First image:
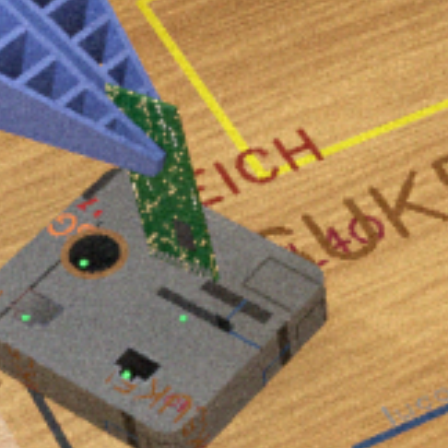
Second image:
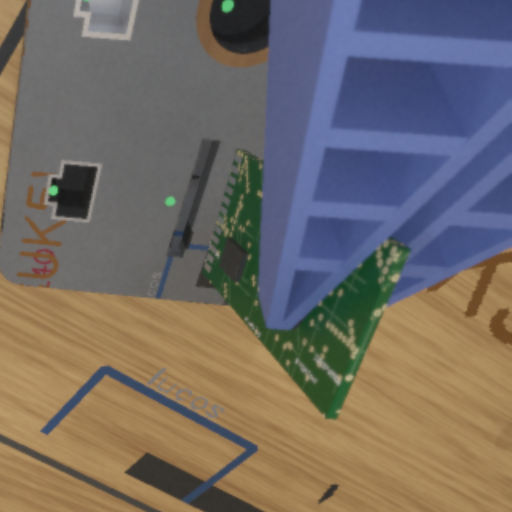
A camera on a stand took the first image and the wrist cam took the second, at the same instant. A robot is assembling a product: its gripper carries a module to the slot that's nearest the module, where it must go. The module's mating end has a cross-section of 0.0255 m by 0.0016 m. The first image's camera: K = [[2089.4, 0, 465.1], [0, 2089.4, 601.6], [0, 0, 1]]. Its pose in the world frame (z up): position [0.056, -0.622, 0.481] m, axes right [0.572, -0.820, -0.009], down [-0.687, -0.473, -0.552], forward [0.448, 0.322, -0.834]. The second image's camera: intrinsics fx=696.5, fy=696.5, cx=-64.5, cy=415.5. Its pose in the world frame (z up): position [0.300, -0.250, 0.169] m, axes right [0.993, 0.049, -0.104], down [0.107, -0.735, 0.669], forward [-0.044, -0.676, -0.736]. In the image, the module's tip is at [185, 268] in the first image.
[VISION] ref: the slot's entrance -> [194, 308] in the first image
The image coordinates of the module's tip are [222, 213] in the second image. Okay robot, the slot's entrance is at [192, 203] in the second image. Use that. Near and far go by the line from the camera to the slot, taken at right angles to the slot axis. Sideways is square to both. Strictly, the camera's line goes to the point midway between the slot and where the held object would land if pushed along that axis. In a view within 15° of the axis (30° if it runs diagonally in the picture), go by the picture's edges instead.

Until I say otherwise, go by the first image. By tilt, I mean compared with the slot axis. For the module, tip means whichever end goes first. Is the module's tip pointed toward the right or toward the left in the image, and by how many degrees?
Toward the right, 4°
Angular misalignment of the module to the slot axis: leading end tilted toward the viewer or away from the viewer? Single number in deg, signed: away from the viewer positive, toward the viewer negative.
-10
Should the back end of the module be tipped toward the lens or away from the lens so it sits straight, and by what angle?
Toward the lens, 10°
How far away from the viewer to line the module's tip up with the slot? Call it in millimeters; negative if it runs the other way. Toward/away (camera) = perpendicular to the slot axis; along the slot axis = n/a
-4.7
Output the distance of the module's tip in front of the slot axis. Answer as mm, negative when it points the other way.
-4.7
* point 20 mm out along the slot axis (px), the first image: [186, 261]
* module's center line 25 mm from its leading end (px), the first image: [167, 197]
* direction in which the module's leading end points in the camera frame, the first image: [0.11, 0.68, 0.73]
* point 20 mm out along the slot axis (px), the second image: [209, 247]
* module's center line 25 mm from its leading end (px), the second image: [269, 255]
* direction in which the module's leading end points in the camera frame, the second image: [0.02, -0.54, 0.84]
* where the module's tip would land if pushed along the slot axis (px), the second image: [210, 188]
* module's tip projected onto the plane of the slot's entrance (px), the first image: [190, 297]
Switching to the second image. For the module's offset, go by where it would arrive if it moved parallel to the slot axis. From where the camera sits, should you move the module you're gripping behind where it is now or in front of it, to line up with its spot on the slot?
Behind
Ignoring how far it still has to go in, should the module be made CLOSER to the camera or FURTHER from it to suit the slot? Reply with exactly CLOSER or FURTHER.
FURTHER
